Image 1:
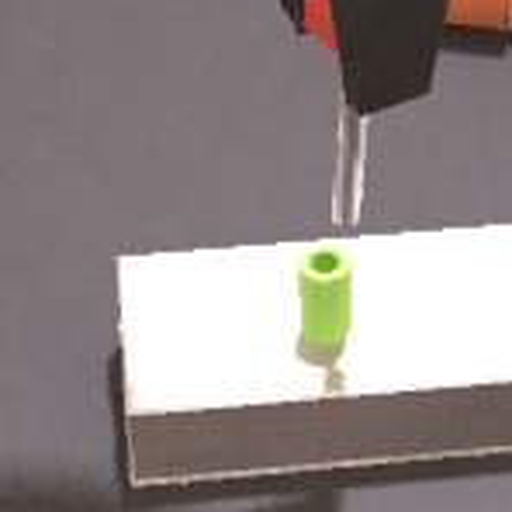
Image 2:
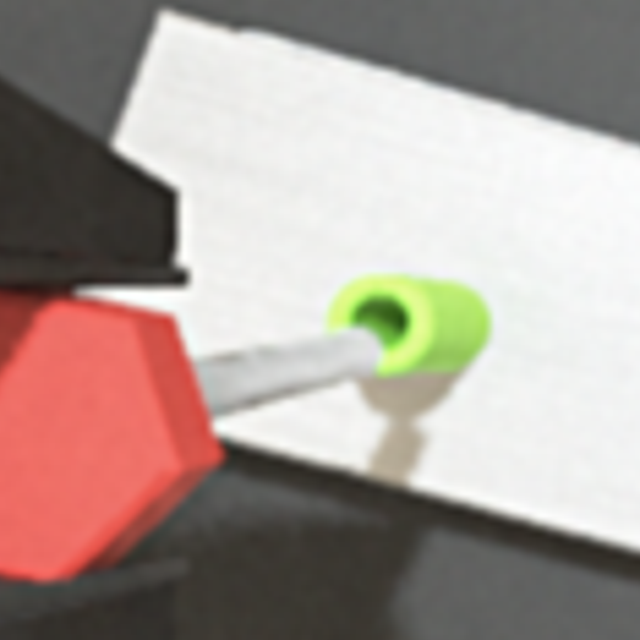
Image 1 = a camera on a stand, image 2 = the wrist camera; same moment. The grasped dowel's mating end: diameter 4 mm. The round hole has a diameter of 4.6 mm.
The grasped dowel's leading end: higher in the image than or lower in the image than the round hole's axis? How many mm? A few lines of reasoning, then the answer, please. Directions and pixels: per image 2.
Leading end at (355, 353), round hole at (377, 323)
Gap along the axis ≈ 9.5 mm
Pushed straight in, it lands at (407, 353)
Its miss has a component of 29.8 px down in the image
Scale that way ≈ 12.62 px/mm
Offset = 29.8 / 12.62 = 2.4 mm
=> 2.4 mm lower
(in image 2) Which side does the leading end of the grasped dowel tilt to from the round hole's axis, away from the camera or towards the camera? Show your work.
If it were straight, the grasped dowel would be seen about 22° from end-on
It's seen about 20° from end-on
Its tail end leans 22 - 20 = 2° towards the camera, so its leading end points away from the camera
=> Away
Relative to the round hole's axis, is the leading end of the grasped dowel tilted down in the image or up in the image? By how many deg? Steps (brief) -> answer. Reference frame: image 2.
Leading end at (355, 353)
30 mm back along its center line: (151, 401)
If it were straight, that would be at (133, 353)
The difference has a component of 47.7 px down in the image
At about 17.33 px/mm, that's 47.7 / 17.33 = 2.8 mm
Its tail end leans asin(2.8 / 30) = 5° that way, so its leading end points up in the image
=> 5° up
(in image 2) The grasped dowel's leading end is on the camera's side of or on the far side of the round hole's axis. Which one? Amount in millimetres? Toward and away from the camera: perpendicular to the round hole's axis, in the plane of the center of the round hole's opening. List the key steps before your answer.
Image 2: leading end at (355, 353), round hole at (377, 323)
Image 1: leading end at (344, 219), round hole at (324, 260)
Let g be the gap along the axis, d the offset away from image 2's camera, and s the offset downward in image 2
s ≈ 2.4 mm
In image 2 it looks 1.2 mm out along the axis: 0.36 g + 0.93 d - 0.02 s = 1.2
In image 1 it looks 5.9 mm out along the axis: 0.72 g - 0.25 d - 0.65 s = 5.9
Solving: g = 9.5 mm, d = -2.4 mm
=> 2.4 mm to the camera's side
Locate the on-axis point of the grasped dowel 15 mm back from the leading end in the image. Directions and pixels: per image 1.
(351, 147)
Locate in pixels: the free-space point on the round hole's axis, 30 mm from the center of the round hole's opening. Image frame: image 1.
(321, 107)
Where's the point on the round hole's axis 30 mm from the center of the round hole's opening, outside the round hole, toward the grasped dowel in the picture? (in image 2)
(178, 315)
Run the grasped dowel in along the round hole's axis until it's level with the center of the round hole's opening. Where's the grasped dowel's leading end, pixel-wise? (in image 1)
(345, 266)
